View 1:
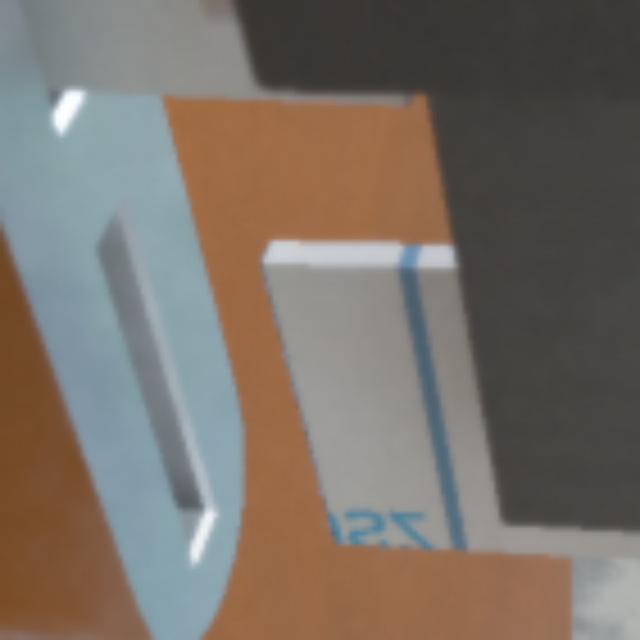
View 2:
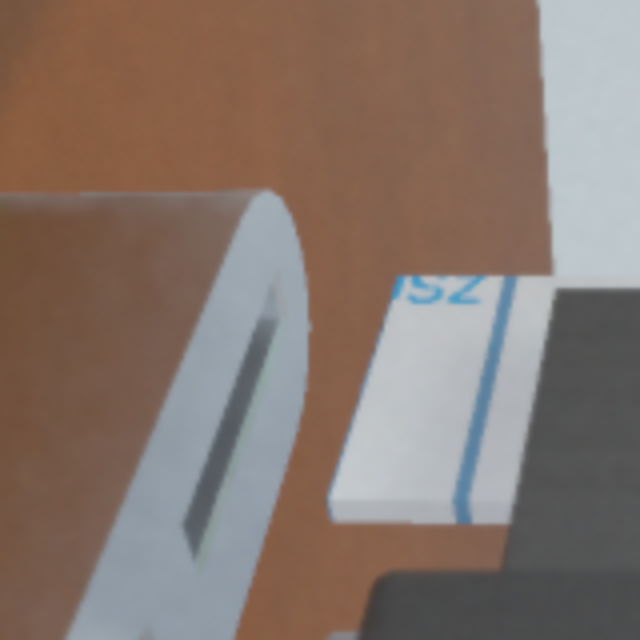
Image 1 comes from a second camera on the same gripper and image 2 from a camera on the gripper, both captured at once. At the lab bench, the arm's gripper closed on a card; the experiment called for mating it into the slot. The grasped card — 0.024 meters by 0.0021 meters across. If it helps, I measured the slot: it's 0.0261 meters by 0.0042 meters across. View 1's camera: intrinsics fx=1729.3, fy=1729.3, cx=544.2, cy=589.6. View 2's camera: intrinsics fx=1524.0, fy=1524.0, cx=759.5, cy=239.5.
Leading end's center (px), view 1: (302, 403)
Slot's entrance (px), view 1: (162, 394)
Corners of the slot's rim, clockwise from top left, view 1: (124, 205), (212, 512), (195, 556), (100, 249)
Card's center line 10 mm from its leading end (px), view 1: (454, 409)
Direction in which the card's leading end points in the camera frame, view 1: [-0.98, -0.06, 0.17]
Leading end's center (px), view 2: (366, 388)
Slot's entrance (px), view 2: (242, 409)
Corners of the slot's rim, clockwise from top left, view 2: (277, 275), (287, 316), (200, 568), (186, 524)
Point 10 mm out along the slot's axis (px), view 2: (381, 407)
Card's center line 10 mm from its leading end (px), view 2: (504, 389)
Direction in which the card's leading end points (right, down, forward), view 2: [-1.00, 0.00, 0.01]
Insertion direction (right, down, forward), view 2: [-1.00, 0.02, -0.02]
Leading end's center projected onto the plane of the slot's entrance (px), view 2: (242, 391)
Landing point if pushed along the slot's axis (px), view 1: (170, 394)

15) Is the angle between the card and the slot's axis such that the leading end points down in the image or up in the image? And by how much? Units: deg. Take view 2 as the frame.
Up, 1°

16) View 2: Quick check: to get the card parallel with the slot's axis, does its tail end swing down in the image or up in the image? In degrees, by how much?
Up, 1°

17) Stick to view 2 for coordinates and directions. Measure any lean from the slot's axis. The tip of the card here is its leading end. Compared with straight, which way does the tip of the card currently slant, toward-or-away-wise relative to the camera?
Away from the camera

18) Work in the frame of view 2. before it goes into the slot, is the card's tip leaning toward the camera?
no

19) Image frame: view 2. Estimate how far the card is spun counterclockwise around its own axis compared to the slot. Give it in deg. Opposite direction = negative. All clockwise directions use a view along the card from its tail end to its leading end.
0

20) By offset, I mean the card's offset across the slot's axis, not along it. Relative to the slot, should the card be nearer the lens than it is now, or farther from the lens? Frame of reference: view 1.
Nearer
